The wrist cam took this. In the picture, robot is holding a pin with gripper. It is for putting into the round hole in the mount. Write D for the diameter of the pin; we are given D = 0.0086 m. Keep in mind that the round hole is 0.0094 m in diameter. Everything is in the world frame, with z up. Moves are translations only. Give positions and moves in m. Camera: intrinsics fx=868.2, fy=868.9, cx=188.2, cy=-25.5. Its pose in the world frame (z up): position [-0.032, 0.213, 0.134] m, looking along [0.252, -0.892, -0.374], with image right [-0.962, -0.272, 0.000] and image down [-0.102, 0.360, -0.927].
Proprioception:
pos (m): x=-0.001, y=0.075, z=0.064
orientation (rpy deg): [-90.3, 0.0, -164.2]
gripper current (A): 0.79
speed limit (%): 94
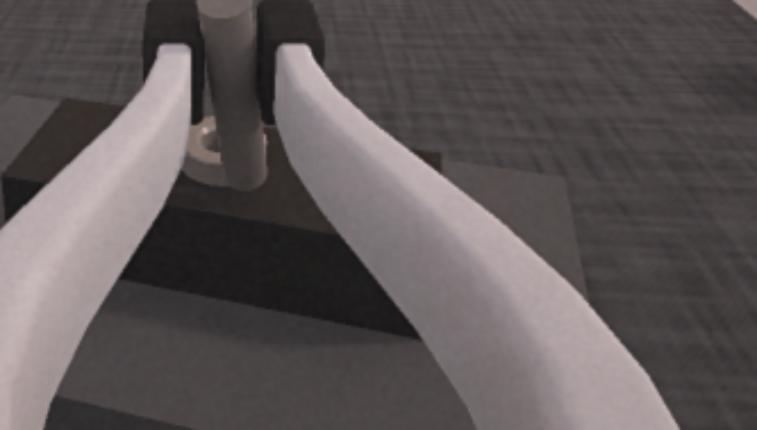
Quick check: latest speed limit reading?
94%

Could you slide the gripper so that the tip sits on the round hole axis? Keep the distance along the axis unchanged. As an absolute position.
x=0.007, y=0.062, z=0.064
